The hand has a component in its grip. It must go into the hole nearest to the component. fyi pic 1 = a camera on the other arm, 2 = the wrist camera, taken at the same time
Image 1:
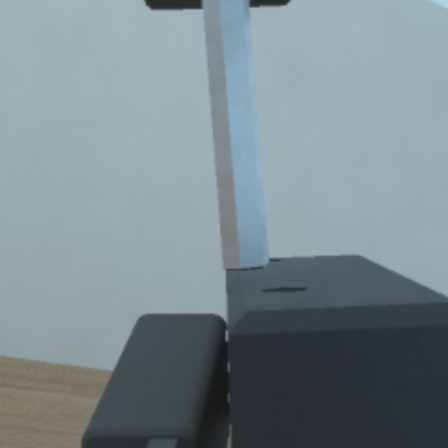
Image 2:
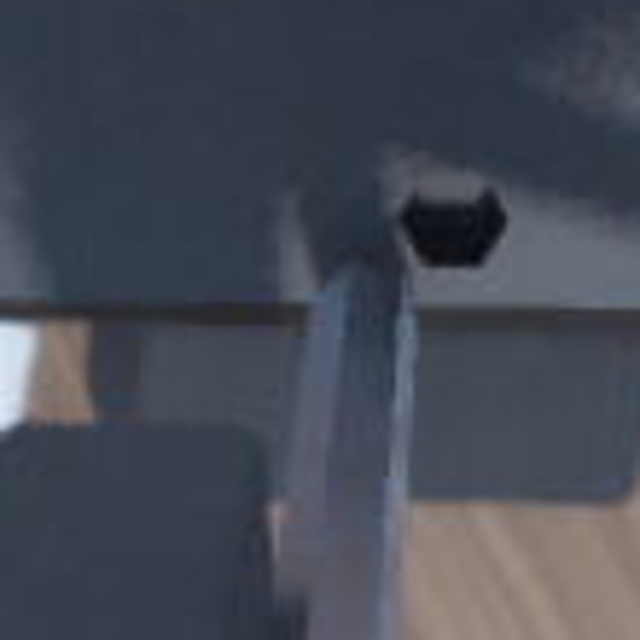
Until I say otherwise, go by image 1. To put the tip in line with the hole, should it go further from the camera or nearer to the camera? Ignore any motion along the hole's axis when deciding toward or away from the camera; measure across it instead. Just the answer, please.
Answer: nearer

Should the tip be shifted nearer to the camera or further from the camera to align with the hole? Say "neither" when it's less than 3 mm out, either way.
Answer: nearer

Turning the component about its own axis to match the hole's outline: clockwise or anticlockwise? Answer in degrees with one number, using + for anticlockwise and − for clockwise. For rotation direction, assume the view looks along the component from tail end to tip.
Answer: +15

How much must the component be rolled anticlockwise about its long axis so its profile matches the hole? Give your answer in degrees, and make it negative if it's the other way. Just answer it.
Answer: +15

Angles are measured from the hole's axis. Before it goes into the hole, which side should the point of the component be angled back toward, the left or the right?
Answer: It should be angled back toward the left.

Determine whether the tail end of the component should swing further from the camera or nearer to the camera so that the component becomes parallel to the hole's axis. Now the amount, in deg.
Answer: further, 1°

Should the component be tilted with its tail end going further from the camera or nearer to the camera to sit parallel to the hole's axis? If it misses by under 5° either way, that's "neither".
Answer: neither
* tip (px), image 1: (246, 268)
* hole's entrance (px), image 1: (285, 289)
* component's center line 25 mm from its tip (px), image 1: (228, 30)
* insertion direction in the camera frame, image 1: [0.03, 1.00, -0.02]
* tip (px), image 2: (364, 308)
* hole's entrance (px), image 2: (453, 220)
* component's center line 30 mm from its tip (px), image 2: (333, 617)
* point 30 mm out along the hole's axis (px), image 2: (428, 468)
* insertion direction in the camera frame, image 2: [0.01, -0.21, 0.98]
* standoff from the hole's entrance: 2.0 mm
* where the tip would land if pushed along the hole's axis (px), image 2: (367, 294)
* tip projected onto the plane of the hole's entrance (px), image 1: (247, 287)
